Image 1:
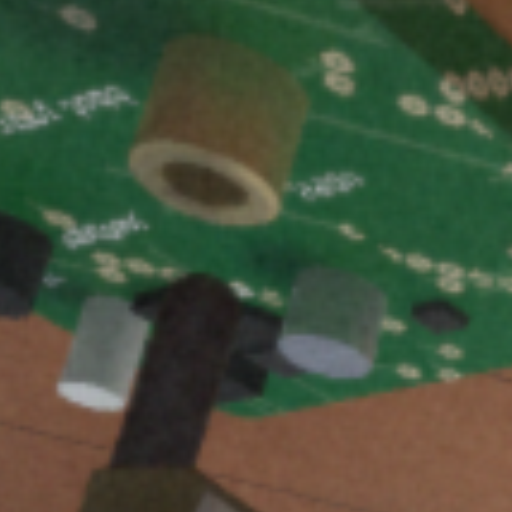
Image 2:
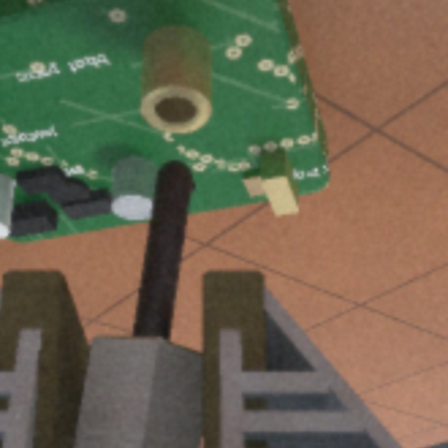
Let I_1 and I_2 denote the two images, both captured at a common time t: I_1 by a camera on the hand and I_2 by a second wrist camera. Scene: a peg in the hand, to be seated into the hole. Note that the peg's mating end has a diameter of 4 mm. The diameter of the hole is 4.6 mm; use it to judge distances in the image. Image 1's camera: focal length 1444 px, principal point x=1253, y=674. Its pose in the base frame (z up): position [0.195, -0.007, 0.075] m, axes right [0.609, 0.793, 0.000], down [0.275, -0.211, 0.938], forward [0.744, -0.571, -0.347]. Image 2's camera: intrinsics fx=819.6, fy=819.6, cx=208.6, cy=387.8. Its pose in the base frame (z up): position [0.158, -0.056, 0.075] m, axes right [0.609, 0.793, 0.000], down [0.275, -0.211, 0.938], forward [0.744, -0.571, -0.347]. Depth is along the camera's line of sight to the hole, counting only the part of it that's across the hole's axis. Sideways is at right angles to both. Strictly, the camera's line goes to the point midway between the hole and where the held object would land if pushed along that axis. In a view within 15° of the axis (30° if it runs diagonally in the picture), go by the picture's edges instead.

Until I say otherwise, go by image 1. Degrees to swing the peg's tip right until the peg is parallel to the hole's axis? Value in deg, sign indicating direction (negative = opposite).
-1

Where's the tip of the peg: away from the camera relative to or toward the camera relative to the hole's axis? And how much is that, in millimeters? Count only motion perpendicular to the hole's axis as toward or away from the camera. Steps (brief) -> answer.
Image 1: tip at x=212, y=277, hole at x=203, y=190
Image 2: tip at x=177, y=162, hole at x=175, y=113
Let g be the gap along the axis, d the offset away from image 1's camera, and s the offset to the right in image 1
s ≈ 1.6 mm
In image 1 it looks 4.9 mm out along the axis: 0.86 g + 0.52 d = 4.9
In image 2 it looks 0.2 mm across the axis (right is positive): -0.62 d + 0.79 s = 0.2
Solving: g = 4.7 mm, d = 1.7 mm
So: away, 1.7 mm

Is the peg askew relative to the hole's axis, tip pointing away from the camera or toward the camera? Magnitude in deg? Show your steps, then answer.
Tip at x=212, y=277
10 mm back along its center line: x=165, y=426
If it were straight, that would be at x=170, y=417
The difference has a component of 12.1 px away from the camera
At about 6.72 px/mm, that's 12.1 / 6.72 = 1.8 mm
Its rear end leans asin(1.8 / 10) = 10° that way, so its tip points toward the camera
So: toward, 10 degrees

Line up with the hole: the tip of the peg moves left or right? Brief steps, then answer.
Tip at x=212, y=277, hole at x=203, y=190
Gap along the axis ≈ 4.7 mm
Pushed straight in, it lands at x=230, y=214
Its miss has a component of 33.2 px right
Scale that way ≈ 20.29 px/mm
Offset = 33.2 / 20.29 = 1.6 mm
So: left

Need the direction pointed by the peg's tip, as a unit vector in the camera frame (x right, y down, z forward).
[0.13, -0.97, 0.22]

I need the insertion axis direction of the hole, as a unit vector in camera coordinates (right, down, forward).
[0.00, -0.94, 0.35]

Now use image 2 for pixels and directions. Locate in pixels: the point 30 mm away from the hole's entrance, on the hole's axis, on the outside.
x=171, y=369

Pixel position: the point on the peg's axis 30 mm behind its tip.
x=137, y=430

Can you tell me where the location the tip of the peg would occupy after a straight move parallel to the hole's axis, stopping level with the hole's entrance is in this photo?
x=177, y=127
